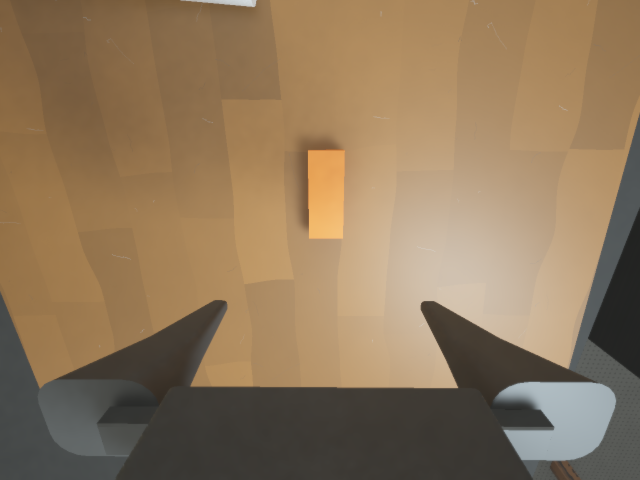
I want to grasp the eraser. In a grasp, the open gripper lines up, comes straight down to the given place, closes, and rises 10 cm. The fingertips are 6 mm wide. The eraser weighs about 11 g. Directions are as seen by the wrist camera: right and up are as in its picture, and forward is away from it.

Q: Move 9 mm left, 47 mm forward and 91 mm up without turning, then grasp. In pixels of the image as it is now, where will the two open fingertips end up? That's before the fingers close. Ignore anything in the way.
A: [236, 134] and [379, 134]

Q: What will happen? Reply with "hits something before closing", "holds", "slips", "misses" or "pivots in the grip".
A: misses

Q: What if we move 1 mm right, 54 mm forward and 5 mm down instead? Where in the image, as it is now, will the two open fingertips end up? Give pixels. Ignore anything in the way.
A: [255, 294] and [394, 294]

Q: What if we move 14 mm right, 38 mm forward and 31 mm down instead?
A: [272, 345] and [423, 346]

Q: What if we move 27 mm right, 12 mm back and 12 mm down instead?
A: [285, 342] and [497, 343]

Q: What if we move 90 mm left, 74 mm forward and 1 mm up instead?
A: [127, 280] and [252, 280]
